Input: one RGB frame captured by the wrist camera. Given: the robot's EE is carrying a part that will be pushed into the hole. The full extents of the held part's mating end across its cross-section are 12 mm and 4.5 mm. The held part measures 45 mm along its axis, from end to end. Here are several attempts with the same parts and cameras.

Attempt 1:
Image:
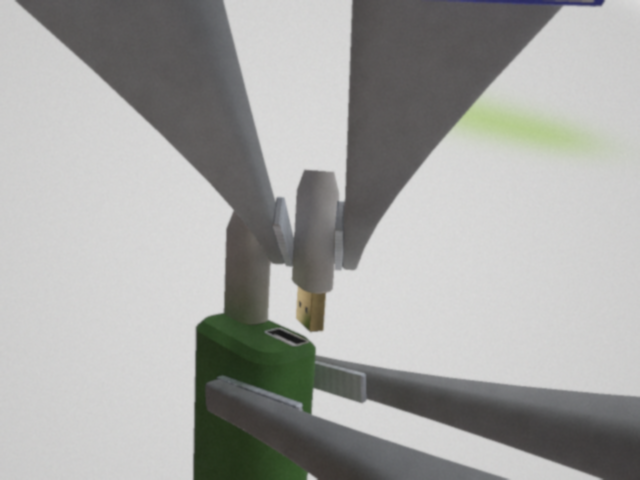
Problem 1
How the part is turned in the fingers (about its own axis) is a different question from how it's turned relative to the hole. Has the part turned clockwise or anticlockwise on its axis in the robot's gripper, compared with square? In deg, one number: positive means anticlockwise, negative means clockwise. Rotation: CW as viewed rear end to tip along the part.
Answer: 27

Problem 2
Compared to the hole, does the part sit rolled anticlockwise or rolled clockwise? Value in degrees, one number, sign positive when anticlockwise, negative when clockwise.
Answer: -22

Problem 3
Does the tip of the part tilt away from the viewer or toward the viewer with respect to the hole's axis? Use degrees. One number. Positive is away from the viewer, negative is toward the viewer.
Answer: 0
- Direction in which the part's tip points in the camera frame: [-0.06, 0.98, 0.17]

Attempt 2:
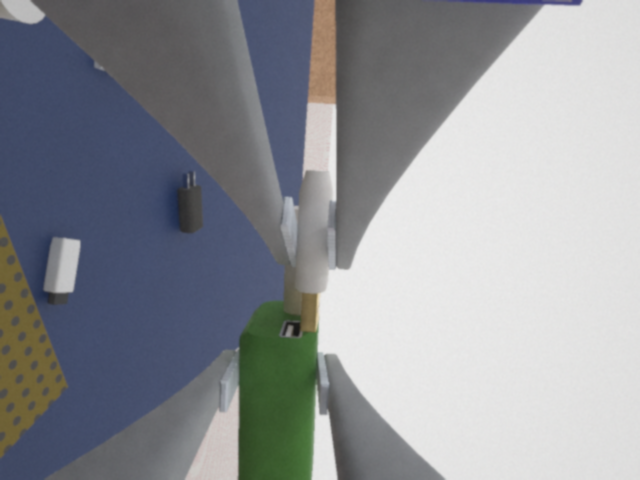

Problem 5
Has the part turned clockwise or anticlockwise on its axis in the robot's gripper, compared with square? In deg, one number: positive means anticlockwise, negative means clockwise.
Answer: 0

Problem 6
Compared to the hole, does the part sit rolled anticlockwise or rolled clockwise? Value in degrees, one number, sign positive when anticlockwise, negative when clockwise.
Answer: -2

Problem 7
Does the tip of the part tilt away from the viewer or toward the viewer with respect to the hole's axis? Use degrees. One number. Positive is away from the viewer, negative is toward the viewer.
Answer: 0
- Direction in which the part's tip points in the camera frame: [-0.05, 0.98, 0.17]

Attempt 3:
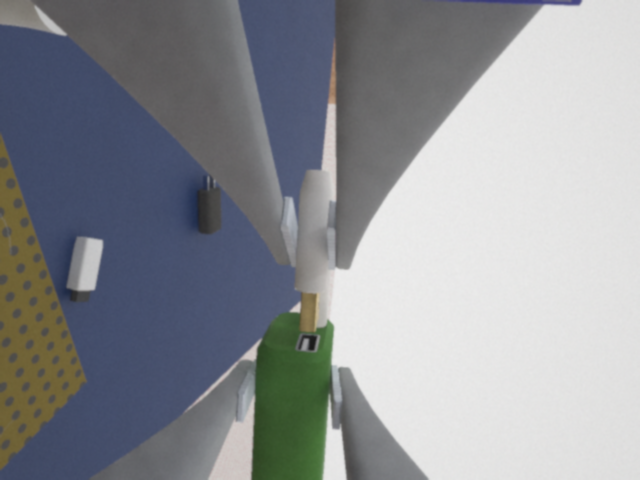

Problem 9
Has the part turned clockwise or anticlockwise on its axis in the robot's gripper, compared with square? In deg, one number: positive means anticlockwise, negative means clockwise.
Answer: 0

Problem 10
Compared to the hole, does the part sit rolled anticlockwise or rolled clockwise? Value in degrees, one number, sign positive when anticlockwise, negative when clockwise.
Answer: 0

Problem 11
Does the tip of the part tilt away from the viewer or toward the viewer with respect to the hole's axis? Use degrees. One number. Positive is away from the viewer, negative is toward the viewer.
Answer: 0
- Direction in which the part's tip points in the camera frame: [-0.06, 0.98, 0.17]

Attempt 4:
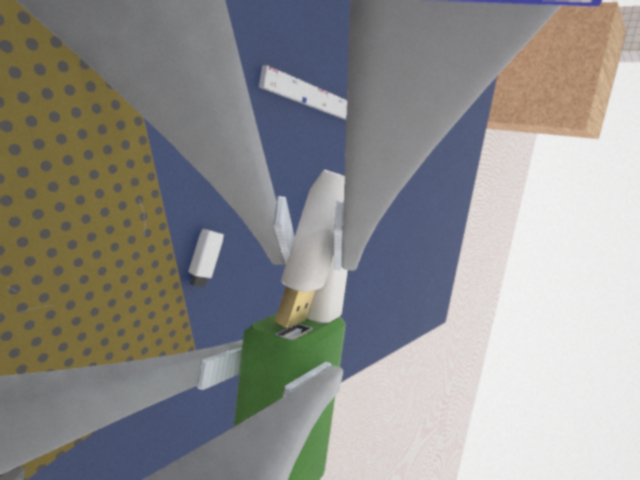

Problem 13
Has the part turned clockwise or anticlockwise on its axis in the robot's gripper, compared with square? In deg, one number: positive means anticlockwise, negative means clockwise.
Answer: -22

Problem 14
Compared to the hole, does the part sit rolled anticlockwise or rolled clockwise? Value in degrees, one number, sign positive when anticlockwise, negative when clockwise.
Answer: 0

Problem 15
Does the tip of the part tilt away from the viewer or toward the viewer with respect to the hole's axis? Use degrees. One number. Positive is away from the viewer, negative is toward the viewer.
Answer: 2
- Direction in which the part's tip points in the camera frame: [-0.31, 0.93, 0.18]

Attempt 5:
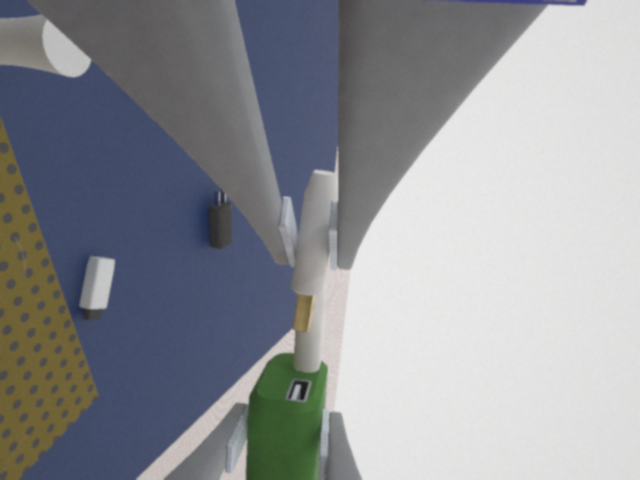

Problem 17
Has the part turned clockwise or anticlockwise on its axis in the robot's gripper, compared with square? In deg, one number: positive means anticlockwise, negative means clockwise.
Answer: 0

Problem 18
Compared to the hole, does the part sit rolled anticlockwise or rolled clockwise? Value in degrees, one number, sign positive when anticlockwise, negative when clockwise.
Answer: 2

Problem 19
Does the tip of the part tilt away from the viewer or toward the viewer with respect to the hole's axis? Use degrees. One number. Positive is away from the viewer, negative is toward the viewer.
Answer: 4
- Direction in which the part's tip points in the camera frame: [-0.15, 0.96, 0.24]

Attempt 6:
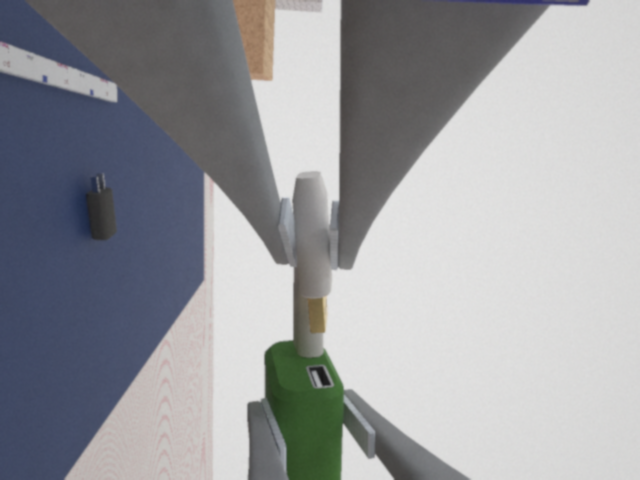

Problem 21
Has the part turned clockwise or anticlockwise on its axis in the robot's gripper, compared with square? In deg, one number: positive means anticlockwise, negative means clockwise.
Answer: 0

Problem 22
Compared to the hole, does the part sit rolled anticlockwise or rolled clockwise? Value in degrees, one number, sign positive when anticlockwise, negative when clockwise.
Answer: -16

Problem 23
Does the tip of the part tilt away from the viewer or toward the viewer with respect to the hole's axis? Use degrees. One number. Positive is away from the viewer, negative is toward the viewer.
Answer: 5
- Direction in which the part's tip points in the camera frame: [0.07, 0.95, 0.30]

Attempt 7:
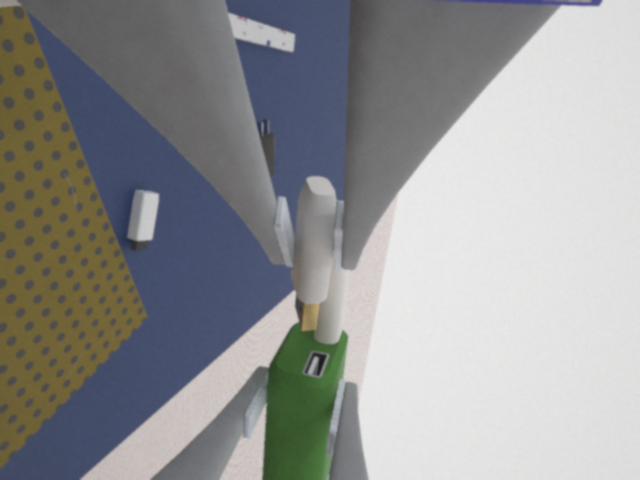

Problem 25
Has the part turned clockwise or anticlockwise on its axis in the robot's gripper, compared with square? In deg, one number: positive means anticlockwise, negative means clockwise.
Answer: 18

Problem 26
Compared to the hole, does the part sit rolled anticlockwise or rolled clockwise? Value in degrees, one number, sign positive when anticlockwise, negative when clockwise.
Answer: 27

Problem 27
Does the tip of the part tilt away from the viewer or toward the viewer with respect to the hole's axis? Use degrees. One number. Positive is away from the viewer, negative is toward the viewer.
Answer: 11
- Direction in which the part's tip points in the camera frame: [-0.10, 0.85, 0.52]
